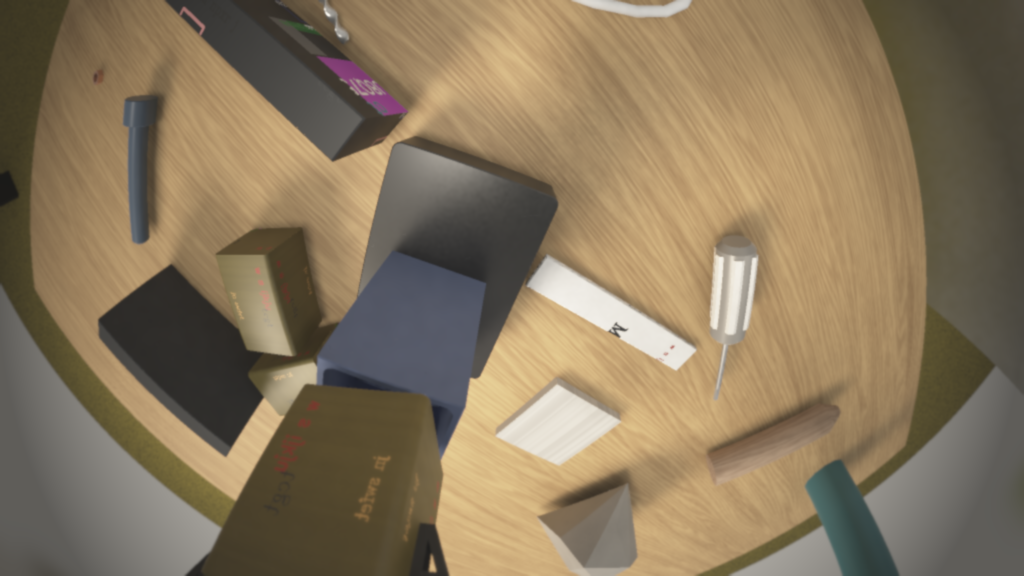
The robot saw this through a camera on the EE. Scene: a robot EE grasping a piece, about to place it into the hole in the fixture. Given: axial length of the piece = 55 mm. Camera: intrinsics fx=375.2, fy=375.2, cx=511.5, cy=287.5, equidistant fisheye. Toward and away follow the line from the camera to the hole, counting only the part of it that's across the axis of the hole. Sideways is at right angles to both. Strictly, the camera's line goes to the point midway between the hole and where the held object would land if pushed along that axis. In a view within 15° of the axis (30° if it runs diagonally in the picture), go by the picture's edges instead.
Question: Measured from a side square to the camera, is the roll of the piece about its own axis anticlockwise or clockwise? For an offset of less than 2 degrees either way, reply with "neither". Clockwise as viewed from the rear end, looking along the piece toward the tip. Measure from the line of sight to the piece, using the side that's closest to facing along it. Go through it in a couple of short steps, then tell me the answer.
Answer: Across its tip, its midline runs from x=319, y=429 to x=437, y=442
Square to the camera, that would run from x=316, y=411 to x=434, y=458
So it's rolled about 25° anticlockwise
Answer: anticlockwise

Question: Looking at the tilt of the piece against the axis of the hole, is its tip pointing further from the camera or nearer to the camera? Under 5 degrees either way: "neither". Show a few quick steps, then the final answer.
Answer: If it were straight, the piece would be seen about 55° from end-on
It's seen about 53° from end-on
Its rear end leans 55 - 53 = 2° nearer to the camera, so its tip points further from the camera
Answer: neither

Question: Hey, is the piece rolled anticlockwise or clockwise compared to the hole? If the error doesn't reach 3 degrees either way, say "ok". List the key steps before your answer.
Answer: Across its tip, its midline runs from x=319, y=429 to x=437, y=442
Matched to the hole, that would run from x=316, y=414 to x=436, y=455
So it's rolled about 21° anticlockwise
Answer: anticlockwise

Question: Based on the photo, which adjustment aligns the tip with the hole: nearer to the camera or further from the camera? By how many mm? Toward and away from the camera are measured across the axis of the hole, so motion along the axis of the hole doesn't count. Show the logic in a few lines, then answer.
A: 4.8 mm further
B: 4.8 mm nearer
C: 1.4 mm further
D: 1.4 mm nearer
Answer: Tip at x=375, y=436, hole at x=379, y=429
Gap along the axis ≈ 6.4 mm
Pushed straight in, it lands at x=381, y=419
Its miss has a component of 9.7 px nearer to the camera
Scale that way ≈ 2.01 px/mm
Offset = 9.7 / 2.01 = 4.8 mm
Answer: A

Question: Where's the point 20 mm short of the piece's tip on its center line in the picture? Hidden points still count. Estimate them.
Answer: x=354, y=496

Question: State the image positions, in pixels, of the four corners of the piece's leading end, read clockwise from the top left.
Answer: x=300, y=382, x=429, y=393, x=444, y=479, x=336, y=466

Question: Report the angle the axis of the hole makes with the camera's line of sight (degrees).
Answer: 54 degrees

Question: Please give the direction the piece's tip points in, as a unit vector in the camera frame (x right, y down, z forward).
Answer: [0.00, -0.44, 0.90]

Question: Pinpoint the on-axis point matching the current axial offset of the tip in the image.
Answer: x=373, y=446
